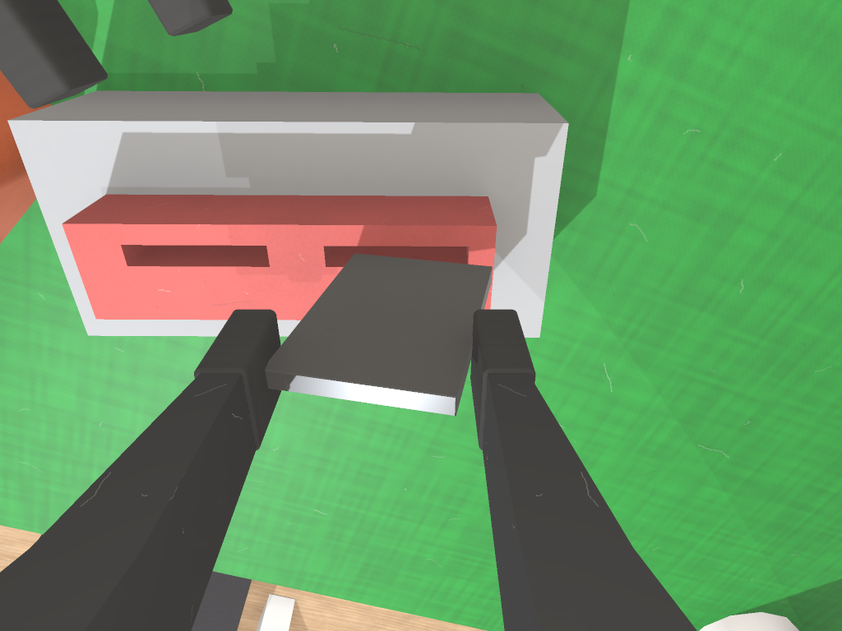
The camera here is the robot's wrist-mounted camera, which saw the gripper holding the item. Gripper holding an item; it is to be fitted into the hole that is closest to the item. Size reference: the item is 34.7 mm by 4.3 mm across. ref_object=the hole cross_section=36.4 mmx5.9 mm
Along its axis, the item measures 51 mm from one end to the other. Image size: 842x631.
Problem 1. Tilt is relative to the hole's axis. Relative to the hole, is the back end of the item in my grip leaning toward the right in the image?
No
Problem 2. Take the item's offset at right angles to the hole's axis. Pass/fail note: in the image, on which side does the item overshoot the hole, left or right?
Right
